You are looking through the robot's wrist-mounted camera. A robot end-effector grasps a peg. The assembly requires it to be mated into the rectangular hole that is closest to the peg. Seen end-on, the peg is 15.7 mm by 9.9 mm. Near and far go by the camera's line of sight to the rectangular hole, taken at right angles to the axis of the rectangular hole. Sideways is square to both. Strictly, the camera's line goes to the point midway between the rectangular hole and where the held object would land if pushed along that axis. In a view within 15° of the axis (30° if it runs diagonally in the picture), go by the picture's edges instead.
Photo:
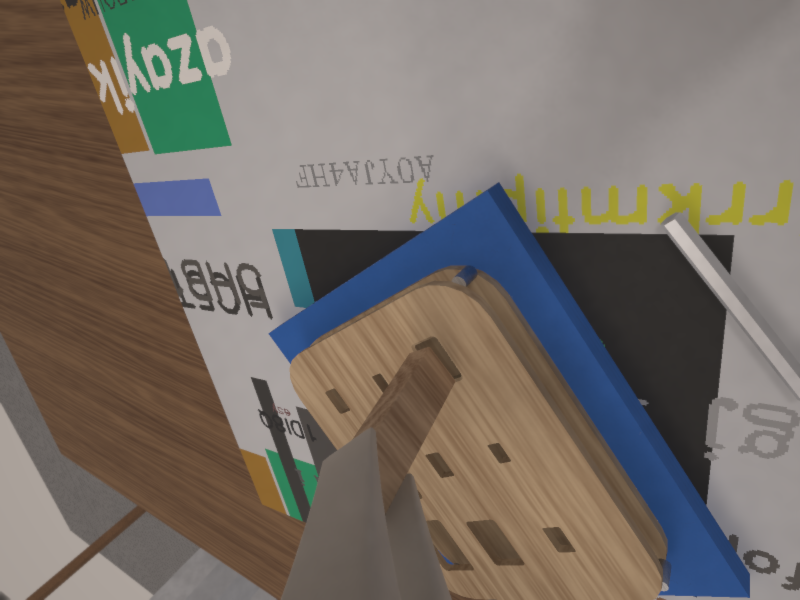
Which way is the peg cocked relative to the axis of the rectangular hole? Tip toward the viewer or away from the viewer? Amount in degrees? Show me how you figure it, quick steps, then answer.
If it were straight, the peg would be seen about 45° from end-on
It's seen about 48° from end-on
Its back end leans 48 - 45 = 3° away from the viewer, so its tip points toward the viewer
So: Toward, 3°

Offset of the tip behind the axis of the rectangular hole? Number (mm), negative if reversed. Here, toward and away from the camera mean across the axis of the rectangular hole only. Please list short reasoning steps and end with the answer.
Tip at (433, 366), rectangular hole at (436, 362)
Gap along the axis ≈ 2.5 mm
Pushed straight in, it lands at (436, 362)
Its miss has a component of 0.2 px away from the viewer
Scale that way ≈ 2.09 px/mm
Offset = 0.2 / 2.09 = 0.1 mm
So: 0.1

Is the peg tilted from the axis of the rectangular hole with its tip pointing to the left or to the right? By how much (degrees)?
Left, 7°

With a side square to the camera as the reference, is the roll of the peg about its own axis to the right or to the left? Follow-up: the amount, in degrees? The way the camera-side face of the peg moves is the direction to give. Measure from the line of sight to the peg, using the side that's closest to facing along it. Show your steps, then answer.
Across its tip, its midline runs from (420, 350) to (444, 381)
Square to the camera, that would run from (414, 355) to (451, 377)
So it's rolled about 31° to the right
So: Right, 31°

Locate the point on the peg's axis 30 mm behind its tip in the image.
(393, 431)

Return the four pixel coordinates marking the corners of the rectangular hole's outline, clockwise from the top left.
(412, 347), (434, 337), (461, 377), (439, 385)

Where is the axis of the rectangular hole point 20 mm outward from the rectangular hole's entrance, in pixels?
(407, 396)

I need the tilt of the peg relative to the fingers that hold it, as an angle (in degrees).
38°

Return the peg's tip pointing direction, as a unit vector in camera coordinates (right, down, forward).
[0.43, -0.55, 0.71]

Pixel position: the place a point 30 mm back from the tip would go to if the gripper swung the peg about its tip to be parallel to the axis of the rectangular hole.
(385, 421)
